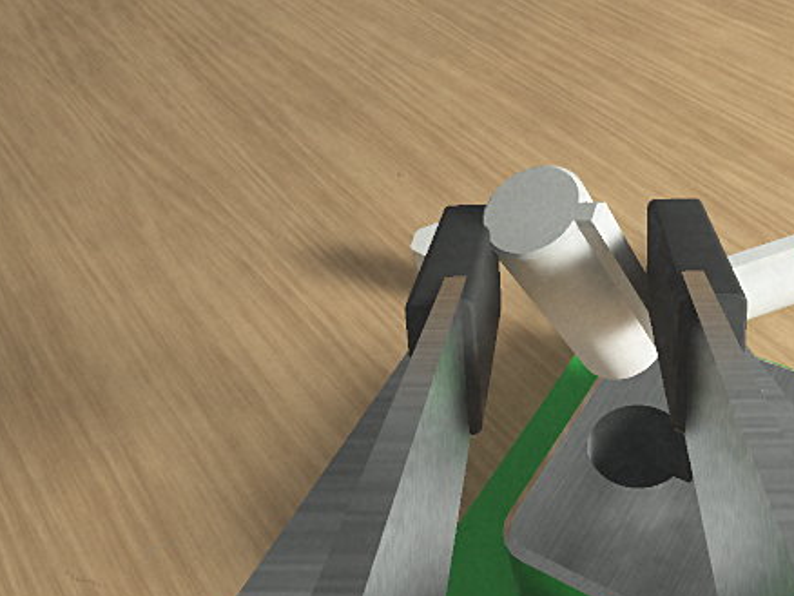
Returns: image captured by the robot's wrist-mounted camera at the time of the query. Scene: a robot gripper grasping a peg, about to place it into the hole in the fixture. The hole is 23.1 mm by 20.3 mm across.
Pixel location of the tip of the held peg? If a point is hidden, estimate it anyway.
(621, 339)
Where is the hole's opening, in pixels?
(637, 445)
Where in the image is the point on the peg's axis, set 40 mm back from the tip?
(546, 231)
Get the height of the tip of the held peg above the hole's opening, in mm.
20.8 mm
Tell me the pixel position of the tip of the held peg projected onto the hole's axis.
(633, 381)
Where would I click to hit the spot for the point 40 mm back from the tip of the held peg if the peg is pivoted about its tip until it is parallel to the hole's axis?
(611, 181)
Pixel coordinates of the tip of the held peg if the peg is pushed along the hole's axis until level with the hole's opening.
(626, 403)
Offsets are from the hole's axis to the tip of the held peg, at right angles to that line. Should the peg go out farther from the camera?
No
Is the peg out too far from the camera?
Yes
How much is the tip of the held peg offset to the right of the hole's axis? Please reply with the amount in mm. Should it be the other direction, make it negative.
-1.8
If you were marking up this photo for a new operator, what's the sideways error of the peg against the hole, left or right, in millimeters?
Left, 1.8 mm
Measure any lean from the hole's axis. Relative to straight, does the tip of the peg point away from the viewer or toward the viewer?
away
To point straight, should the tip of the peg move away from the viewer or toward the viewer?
toward
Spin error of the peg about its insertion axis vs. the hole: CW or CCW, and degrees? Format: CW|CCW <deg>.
CCW 8
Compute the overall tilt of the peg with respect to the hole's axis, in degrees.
20°
